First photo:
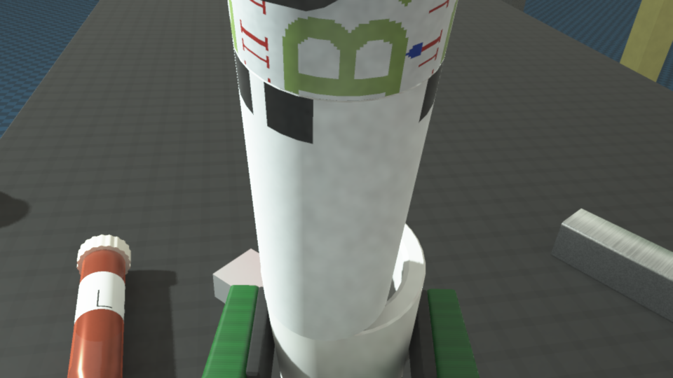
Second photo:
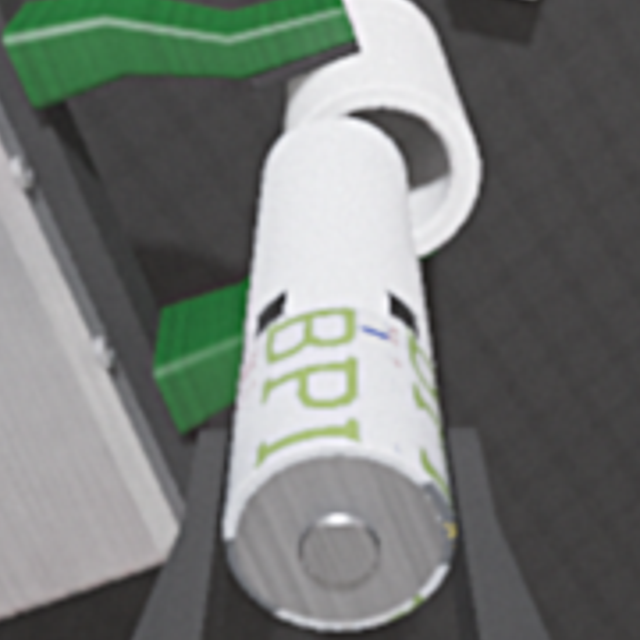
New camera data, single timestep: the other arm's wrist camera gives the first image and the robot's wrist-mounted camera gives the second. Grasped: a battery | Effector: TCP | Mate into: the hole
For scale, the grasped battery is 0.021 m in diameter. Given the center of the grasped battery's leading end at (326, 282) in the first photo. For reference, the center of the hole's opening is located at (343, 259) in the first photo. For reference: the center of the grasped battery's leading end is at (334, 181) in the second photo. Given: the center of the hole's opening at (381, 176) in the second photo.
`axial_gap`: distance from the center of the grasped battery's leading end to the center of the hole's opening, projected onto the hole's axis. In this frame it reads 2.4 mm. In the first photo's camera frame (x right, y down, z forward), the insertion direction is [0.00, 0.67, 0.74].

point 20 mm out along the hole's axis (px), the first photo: (344, 183)
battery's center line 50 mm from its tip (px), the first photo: (341, 16)
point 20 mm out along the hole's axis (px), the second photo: (390, 238)
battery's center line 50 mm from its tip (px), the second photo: (337, 397)
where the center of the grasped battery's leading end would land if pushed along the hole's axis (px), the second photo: (334, 174)
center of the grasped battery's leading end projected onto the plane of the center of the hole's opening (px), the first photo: (326, 290)
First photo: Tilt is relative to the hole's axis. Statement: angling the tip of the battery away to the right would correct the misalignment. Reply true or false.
true
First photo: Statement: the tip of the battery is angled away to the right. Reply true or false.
false
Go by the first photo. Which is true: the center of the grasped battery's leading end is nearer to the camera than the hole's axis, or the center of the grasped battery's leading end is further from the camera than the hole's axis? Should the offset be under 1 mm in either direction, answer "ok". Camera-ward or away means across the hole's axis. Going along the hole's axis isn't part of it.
nearer
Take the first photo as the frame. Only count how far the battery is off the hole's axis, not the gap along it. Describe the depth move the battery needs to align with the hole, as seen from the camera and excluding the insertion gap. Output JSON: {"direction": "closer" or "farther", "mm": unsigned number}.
{"direction": "farther", "mm": 6.5}
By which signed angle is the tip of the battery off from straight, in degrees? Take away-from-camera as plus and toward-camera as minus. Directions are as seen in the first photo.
+2°
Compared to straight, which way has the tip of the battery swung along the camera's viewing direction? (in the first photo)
Away from the camera
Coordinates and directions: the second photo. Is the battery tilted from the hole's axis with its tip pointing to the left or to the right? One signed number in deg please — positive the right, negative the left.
1
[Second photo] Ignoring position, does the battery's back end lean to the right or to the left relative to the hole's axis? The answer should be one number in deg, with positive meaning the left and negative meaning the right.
1
